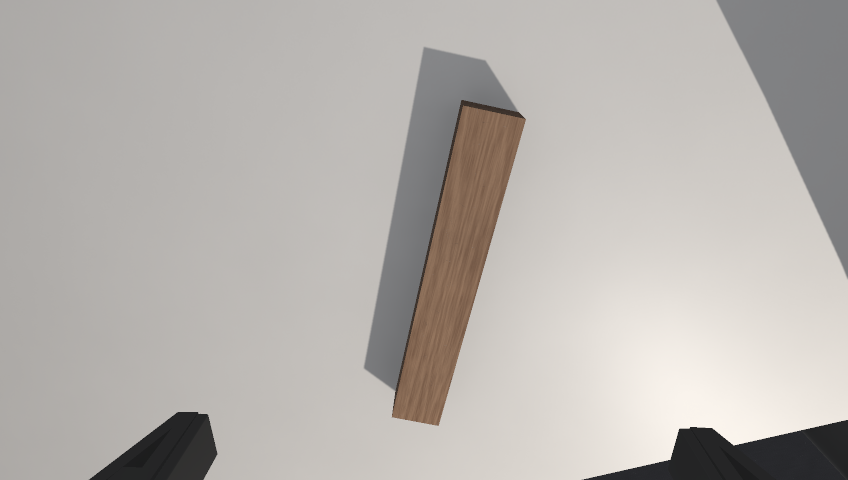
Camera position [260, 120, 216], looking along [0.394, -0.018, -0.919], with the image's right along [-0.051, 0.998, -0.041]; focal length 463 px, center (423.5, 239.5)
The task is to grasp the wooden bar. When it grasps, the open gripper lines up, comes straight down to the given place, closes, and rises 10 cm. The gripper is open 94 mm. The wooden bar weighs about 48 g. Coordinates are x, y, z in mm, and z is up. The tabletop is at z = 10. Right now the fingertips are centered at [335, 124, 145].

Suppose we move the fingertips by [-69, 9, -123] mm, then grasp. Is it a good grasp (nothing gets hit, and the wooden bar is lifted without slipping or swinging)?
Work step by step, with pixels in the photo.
Open fingertips: [357, 60] and [599, 60]
Their height above the table: 11 mm
Way in: clear.
Between the pads: nothing. They close 11 mm to the side of it.
Answer: No.
